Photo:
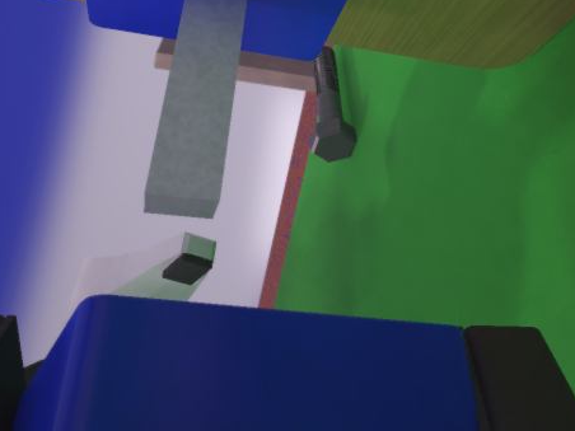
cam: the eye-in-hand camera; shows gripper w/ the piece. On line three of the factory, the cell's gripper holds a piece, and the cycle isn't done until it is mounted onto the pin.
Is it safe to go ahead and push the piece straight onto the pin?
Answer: Not yet. Tilt the piece's back end 3° left and 11° away from the camera, pivoting on its leading end. Twist it 13° counterclockwise, as seen from its back end. Move the piece 8.0 mm left and 6.5 mm towards the camera. Then push it straight on.
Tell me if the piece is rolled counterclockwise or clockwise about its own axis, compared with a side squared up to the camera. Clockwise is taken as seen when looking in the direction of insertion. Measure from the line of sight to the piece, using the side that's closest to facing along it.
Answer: clockwise
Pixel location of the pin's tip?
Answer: (180, 207)
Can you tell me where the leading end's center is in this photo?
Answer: (228, 366)
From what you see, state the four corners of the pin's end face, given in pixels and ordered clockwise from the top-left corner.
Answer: (144, 193), (219, 201), (212, 219), (144, 212)
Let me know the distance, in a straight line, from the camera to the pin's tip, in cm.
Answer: 7.3 cm
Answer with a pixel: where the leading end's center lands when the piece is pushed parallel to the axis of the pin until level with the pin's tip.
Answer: (244, 225)
